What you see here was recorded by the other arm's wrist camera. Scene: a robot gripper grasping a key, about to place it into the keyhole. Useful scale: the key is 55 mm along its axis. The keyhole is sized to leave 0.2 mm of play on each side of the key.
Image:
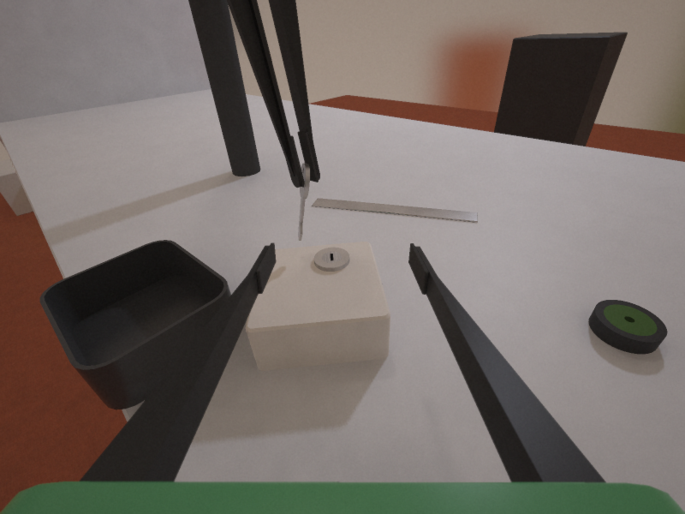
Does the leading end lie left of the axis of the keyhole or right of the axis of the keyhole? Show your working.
Leading end at (299, 240), keyhole at (331, 257)
Gap along the axis ≈ 10.3 mm
Pushed straight in, it lands at (301, 251)
Its miss has a component of 29.3 px left
Scale that way ≈ 1.34 px/mm
Offset = 29.3 / 1.34 = 21.9 mm
So: Left
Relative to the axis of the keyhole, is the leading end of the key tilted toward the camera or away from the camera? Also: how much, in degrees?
Toward, 13°
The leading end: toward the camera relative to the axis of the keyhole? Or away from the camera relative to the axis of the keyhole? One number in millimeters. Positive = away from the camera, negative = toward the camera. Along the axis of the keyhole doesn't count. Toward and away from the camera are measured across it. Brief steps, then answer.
Leading end at (299, 240), keyhole at (331, 257)
Gap along the axis ≈ 10.3 mm
Pushed straight in, it lands at (301, 251)
Its miss has a component of 8.8 px away from the camera
Scale that way ≈ 0.75 px/mm
Offset = 8.8 / 0.75 = 11.7 mm
So: +11.7
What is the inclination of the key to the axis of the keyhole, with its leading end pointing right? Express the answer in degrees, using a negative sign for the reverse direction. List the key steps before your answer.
Leading end at (299, 240)
50 mm back along its center line: (305, 171)
If it were straight, that would be at (290, 175)
The difference has a component of 15.0 px right
At about 1.5 px/mm, that's 15.0 / 1.5 = 10.0 mm
Its back end leans asin(10.0 / 50) = 12° that way, so its leading end points left
So: -12
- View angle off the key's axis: 71°
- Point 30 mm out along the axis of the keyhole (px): (328, 221)
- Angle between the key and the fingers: 19°
